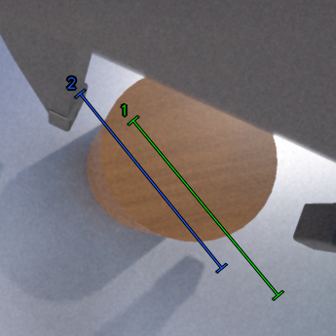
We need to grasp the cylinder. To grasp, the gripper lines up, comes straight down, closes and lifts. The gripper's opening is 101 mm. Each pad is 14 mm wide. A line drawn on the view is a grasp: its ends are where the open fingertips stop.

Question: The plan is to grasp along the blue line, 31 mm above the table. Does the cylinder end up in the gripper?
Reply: Yes.
